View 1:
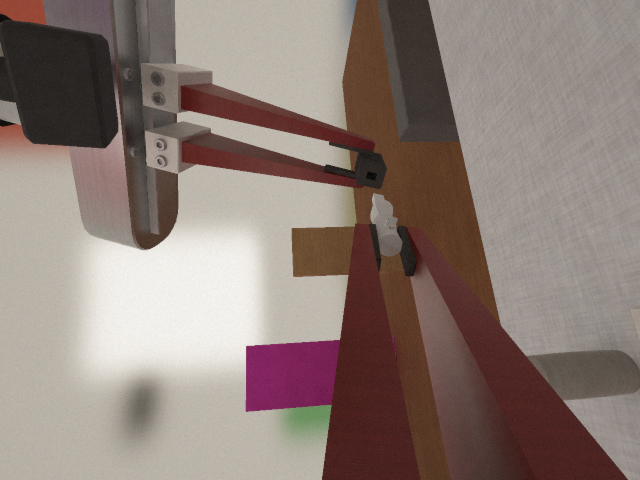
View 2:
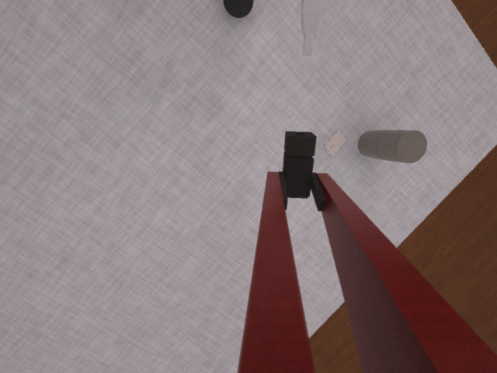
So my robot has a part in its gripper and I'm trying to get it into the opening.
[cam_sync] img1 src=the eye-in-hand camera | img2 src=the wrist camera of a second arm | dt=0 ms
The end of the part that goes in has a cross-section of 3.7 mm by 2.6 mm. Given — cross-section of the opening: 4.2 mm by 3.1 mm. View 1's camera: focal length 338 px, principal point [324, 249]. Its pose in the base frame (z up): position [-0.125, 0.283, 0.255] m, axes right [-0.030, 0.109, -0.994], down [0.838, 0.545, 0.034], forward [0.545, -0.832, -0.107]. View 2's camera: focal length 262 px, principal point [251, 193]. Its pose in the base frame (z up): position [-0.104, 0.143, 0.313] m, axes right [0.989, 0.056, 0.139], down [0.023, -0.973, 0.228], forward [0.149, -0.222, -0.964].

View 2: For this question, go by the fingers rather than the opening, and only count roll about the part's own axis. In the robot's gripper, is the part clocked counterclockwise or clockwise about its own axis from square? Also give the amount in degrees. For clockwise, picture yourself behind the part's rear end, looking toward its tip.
Unclear from this view: probably between 33.0° clockwise and 4.0° clockwise. A closer look or another angle would help.

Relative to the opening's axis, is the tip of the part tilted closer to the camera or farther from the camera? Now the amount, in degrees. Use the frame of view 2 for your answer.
0.1° farther

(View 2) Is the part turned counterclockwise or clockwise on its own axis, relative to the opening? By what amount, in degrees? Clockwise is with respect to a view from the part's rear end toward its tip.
Can't tell exactly from this view: somewhere between 5.0° clockwise and 23.0° counterclockwise. I'd look again from closer, or from another side.
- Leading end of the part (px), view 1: [377, 197]
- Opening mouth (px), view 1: [371, 176]
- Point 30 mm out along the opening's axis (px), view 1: [378, 201]
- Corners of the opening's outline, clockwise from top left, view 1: [367, 171], [377, 173], [375, 180], [365, 178]
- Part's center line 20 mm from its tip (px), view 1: [383, 220]
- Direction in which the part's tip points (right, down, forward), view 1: [0.04, -0.50, 0.86]
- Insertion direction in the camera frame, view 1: [0.04, -0.50, 0.87]
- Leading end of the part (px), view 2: [307, 55]
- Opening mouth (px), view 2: [300, 133]
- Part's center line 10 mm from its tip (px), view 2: [310, 19]
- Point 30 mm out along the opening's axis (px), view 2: [308, 41]
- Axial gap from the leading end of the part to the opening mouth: 26.0 mm
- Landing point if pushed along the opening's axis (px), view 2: [299, 133]
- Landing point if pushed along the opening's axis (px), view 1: [371, 175]
